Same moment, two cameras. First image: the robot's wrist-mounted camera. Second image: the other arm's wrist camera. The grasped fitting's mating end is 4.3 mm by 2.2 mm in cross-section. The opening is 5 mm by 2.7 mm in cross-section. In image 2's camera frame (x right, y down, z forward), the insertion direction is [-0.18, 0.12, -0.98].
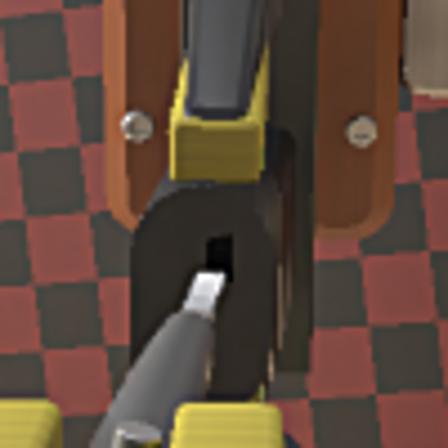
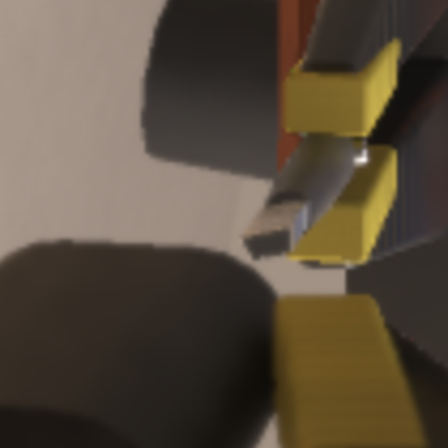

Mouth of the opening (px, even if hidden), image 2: (193, 321)
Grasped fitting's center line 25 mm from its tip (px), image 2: (301, 194)
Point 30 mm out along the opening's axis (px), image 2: (267, 224)

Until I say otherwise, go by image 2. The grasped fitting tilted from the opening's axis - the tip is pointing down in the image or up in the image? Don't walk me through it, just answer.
Up

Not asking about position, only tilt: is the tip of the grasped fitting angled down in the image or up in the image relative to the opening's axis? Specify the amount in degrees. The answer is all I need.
3 degrees up
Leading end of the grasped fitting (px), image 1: (206, 294)
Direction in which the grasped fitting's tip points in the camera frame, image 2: [-0.14, 0.08, -0.99]
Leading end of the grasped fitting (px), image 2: (268, 244)

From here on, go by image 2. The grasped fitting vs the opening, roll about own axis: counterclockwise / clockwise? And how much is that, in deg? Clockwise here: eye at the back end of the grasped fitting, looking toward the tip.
14 degrees clockwise
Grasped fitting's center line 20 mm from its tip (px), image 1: (178, 360)

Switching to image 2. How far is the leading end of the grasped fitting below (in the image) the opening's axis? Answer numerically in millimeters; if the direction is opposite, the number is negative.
0.0
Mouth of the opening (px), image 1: (219, 258)
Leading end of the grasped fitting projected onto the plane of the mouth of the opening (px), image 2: (211, 322)
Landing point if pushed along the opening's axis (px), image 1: (219, 245)
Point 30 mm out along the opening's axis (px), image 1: (201, 326)

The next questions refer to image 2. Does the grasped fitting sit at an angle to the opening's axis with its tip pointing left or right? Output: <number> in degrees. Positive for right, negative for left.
3
